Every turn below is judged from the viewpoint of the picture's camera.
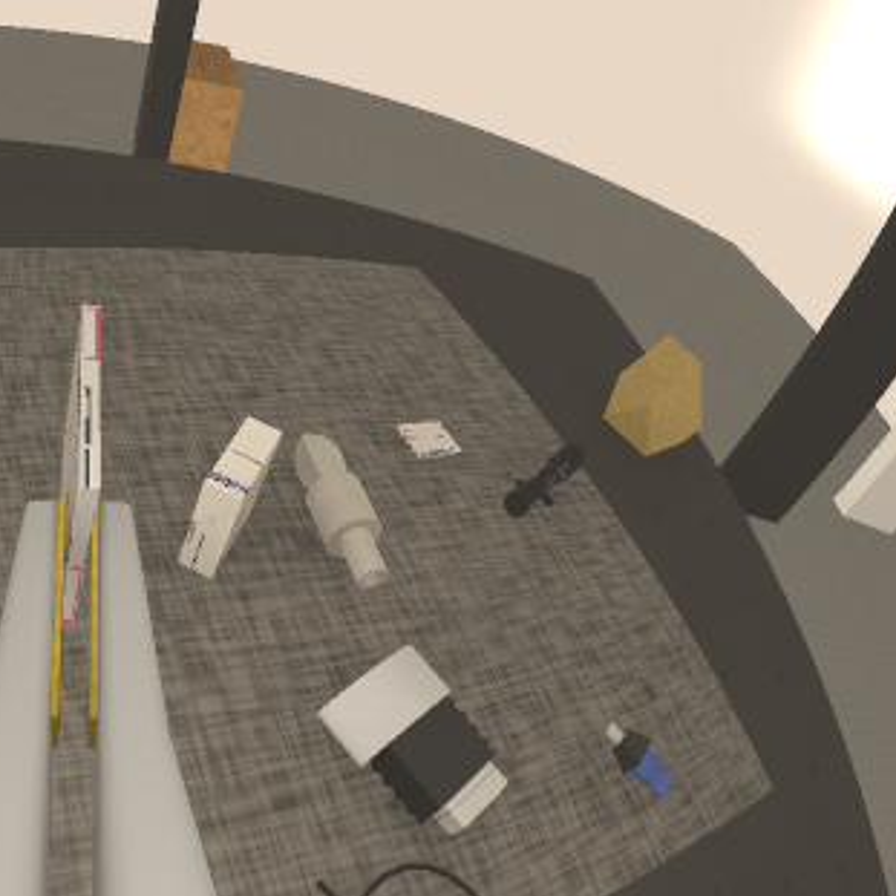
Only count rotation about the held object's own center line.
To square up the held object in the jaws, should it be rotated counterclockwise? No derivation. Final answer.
Yes
